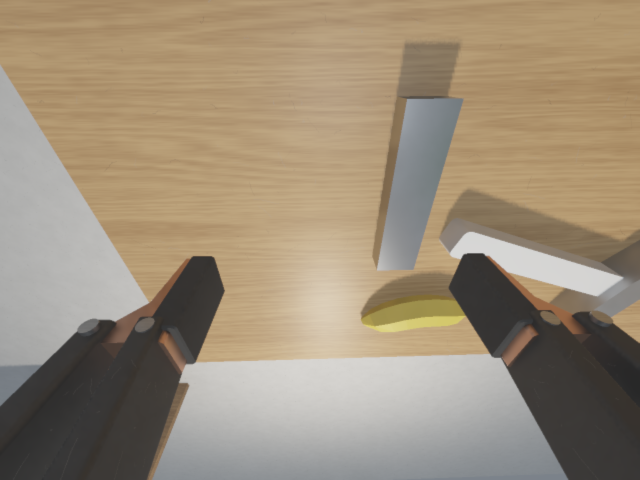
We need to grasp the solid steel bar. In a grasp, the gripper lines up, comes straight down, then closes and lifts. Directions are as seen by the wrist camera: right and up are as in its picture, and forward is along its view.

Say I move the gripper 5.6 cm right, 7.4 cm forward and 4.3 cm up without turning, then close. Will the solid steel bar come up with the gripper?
Yes.

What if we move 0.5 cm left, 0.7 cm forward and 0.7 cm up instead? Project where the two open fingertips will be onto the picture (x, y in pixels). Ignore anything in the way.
[216, 257] and [435, 254]

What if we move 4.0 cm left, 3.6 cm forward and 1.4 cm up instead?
[175, 240] and [348, 238]

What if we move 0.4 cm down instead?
[220, 283] and [454, 280]
